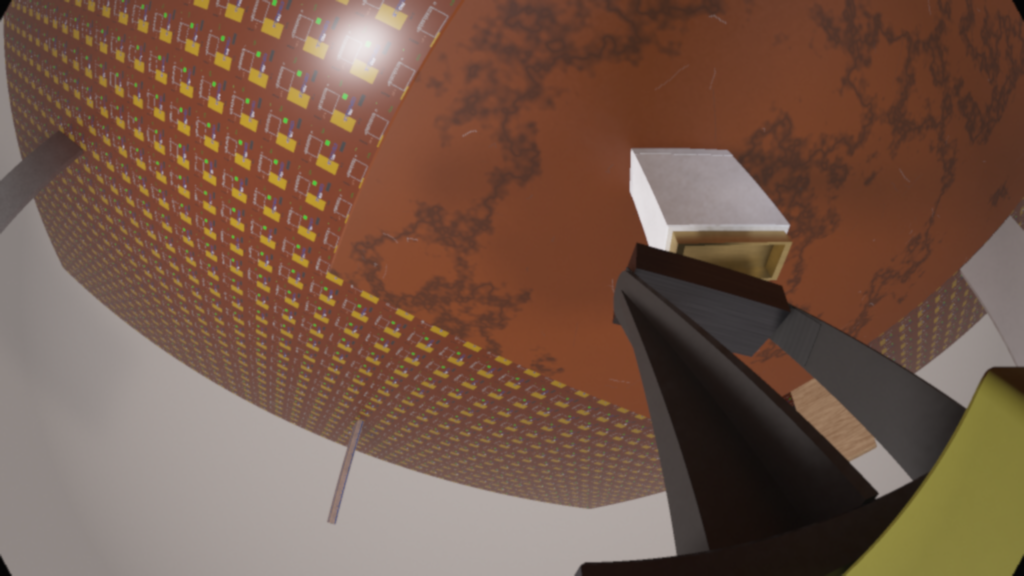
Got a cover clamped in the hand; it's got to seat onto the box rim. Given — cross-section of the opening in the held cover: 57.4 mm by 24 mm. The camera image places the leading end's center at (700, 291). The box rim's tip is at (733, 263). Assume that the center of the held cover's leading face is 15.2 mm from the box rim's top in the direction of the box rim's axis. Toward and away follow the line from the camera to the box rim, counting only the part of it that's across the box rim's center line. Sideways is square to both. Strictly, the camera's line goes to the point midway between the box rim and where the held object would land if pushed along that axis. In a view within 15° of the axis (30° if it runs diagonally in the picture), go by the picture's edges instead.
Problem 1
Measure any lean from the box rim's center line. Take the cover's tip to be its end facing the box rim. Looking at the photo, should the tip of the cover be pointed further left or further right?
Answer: It should be pointed further left.

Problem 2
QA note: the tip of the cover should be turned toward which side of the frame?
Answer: Left

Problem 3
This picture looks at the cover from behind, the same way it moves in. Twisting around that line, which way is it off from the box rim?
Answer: Clockwise.

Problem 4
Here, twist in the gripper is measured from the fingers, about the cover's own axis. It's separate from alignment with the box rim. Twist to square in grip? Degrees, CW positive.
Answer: +3°

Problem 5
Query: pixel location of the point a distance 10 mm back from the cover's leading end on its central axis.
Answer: (702, 310)

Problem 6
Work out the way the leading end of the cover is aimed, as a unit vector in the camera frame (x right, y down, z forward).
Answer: [0.27, -0.70, 0.67]

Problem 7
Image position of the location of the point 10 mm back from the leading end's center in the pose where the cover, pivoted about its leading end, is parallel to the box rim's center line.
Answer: (707, 310)

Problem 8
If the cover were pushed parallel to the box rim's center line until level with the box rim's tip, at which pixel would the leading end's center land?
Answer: (689, 264)
